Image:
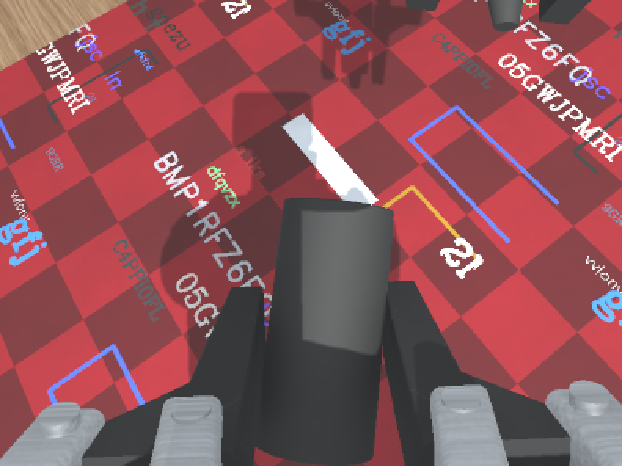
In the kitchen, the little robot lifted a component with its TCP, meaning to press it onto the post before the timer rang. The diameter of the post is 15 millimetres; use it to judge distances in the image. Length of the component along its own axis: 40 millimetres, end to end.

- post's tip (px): (506, 26)
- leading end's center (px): (339, 205)
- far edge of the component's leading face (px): (345, 212)
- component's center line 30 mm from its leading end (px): (320, 385)
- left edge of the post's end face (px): (493, 26)
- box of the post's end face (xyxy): [493, 22, 519, 31]
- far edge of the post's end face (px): (504, 31)
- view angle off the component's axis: 84.0 degrees
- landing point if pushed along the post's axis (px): (344, 36)
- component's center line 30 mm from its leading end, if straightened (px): (333, 386)
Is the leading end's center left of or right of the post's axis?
left
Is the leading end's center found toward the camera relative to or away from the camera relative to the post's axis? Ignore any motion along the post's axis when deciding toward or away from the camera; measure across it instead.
away
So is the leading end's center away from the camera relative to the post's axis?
yes
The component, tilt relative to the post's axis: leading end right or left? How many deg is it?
right, 4.0 degrees
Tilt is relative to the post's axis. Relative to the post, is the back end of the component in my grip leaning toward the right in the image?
No
